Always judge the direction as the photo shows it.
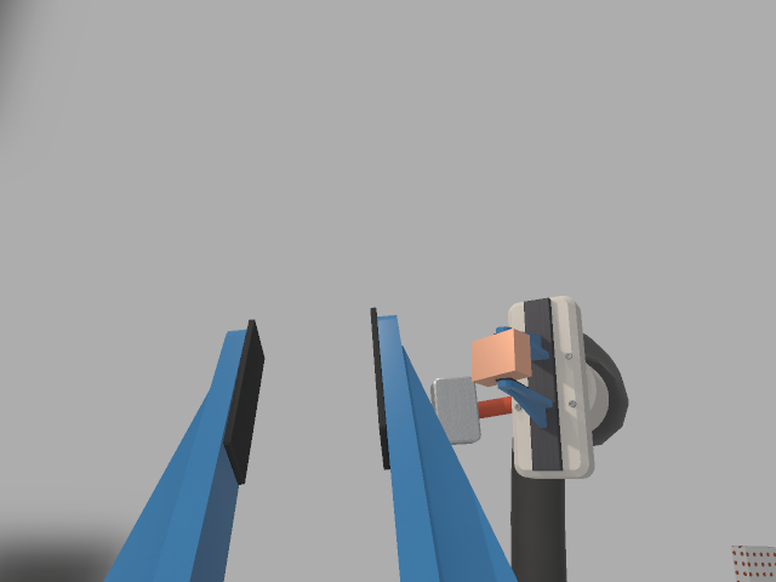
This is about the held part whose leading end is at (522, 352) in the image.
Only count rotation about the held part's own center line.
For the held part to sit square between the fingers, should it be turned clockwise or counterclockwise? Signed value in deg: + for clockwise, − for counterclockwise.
-4
